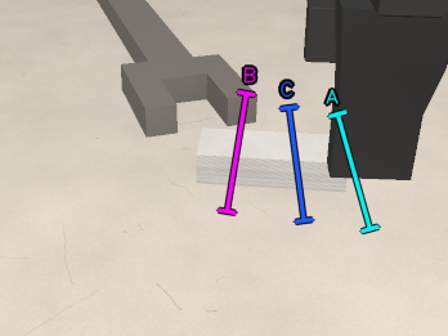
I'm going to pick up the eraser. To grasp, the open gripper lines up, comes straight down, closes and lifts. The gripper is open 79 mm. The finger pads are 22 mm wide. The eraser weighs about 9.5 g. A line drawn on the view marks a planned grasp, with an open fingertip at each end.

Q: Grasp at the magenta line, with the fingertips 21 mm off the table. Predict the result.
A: The fingers miss it, and close on air.
